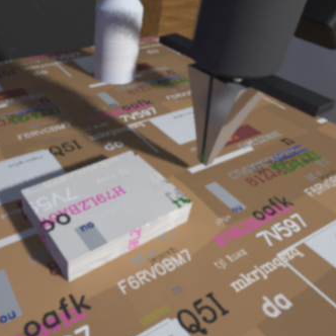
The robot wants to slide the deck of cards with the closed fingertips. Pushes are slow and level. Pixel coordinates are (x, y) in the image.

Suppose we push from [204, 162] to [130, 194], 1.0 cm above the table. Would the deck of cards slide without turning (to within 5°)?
Yes.
